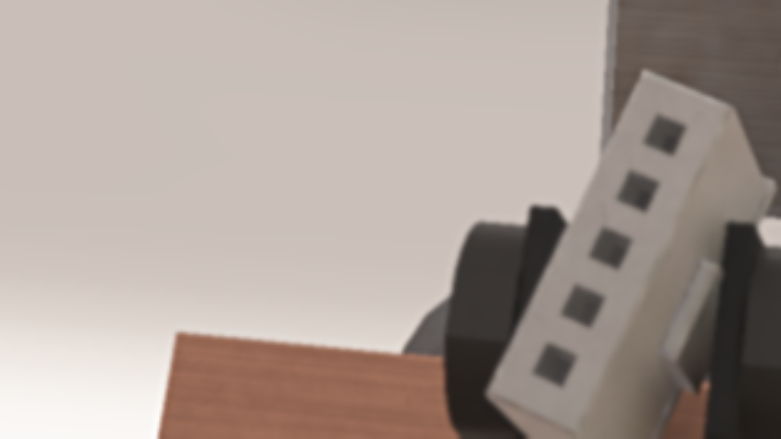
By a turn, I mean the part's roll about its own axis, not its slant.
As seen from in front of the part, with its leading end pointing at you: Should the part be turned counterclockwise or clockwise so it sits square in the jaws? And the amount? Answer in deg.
counterclockwise, 19°
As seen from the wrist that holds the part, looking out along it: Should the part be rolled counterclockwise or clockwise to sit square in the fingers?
clockwise
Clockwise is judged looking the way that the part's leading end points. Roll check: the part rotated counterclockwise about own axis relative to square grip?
yes
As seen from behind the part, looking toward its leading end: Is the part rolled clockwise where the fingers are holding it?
no
